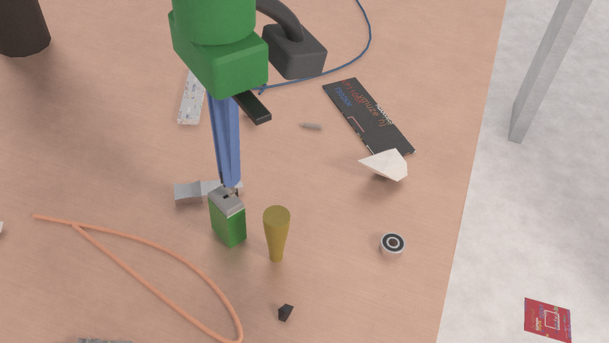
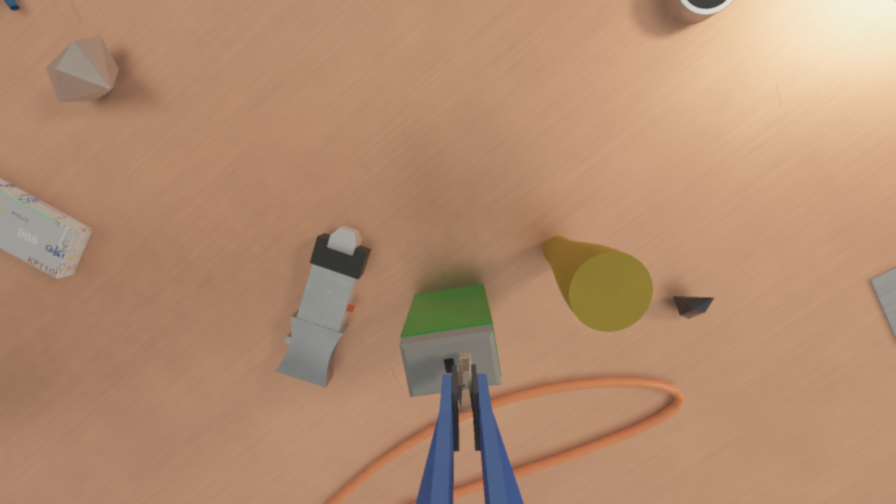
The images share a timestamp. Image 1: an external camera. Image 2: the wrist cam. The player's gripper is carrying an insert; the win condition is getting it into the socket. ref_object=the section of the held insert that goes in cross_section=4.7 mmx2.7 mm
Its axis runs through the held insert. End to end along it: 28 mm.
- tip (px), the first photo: (232, 197)
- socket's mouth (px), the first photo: (225, 196)
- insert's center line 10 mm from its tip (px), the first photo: (231, 189)
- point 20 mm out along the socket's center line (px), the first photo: (224, 183)
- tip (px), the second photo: (467, 358)
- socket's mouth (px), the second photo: (449, 365)
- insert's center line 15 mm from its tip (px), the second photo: (465, 377)
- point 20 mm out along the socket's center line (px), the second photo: (448, 396)
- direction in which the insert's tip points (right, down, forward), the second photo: [0.07, -0.14, 0.99]
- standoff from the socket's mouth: 3.1 mm
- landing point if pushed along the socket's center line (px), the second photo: (466, 354)
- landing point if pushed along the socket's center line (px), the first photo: (232, 199)

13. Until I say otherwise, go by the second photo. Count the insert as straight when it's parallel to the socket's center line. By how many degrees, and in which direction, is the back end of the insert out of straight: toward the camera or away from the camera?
3°, toward the camera

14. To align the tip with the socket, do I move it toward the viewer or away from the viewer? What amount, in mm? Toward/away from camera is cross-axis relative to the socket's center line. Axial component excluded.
4.3 mm away

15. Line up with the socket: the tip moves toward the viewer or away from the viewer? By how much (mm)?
4.3 mm away

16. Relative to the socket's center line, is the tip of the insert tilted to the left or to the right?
right

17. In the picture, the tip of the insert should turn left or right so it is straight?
left

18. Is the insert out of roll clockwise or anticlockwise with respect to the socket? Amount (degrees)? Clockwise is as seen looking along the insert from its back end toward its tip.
1° clockwise

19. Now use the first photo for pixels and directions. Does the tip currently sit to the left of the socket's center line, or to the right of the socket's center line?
right
